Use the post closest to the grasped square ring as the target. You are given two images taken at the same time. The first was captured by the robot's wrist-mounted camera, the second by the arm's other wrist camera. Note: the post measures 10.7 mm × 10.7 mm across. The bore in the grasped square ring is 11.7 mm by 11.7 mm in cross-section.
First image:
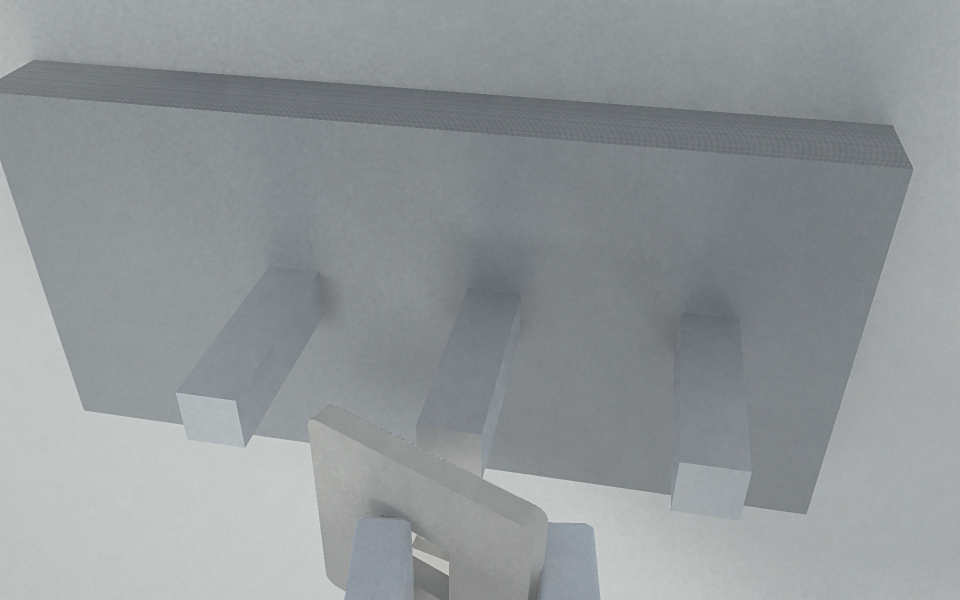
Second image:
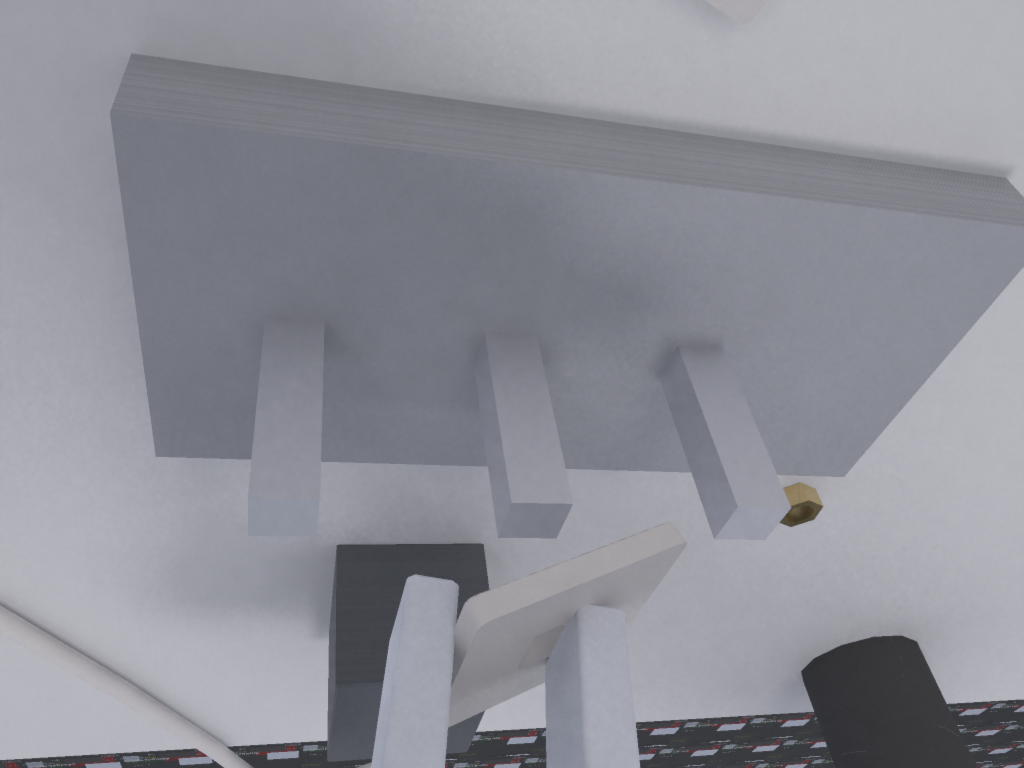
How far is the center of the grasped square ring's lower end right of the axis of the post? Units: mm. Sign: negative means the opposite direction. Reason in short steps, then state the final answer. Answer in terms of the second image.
Leading end at (543, 618), post at (534, 521)
Gap along the axis ≈ 17.7 mm
Pushed straight on, it lands at (526, 521)
Its miss has a component of 8.2 px left
Scale that way ≈ 5.9 px/mm
Offset = 8.2 / 5.9 = 1.4 mm
Final answer: -1.4

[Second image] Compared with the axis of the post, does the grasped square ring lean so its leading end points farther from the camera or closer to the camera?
closer

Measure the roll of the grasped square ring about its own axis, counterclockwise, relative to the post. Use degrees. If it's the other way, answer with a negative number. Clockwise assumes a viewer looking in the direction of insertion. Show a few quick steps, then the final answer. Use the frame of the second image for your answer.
Across its leading end, its midline runs from (439, 661) to (633, 580)
Matched to the post, that would run from (438, 663) to (634, 578)
So it's rolled about 2° clockwise
Final answer: -2

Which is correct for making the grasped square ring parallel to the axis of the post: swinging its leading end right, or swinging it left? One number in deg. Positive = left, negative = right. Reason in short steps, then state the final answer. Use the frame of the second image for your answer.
Leading end at (543, 618)
10 mm back along its center line: (576, 675)
If it were straight, that would be at (553, 680)
The difference has a component of 23.6 px right
At about 6.75 px/mm, that's 23.6 / 6.75 = 3.5 mm
Its tail end leans asin(3.5 / 10) = 20° that way, so its leading end points left
Final answer: -20
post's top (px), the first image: (449, 454)
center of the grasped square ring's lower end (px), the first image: (431, 540)
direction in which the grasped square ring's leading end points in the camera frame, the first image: [0.54, -0.48, 0.69]
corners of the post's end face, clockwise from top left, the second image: (511, 502), (573, 503), (556, 538), (497, 537)
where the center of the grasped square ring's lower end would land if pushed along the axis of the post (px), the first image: (457, 455)

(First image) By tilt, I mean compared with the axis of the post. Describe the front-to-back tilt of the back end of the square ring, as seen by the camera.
Leaning away from the camera

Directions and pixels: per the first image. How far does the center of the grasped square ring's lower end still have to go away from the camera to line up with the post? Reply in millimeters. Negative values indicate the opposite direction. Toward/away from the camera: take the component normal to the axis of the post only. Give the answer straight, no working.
0.4
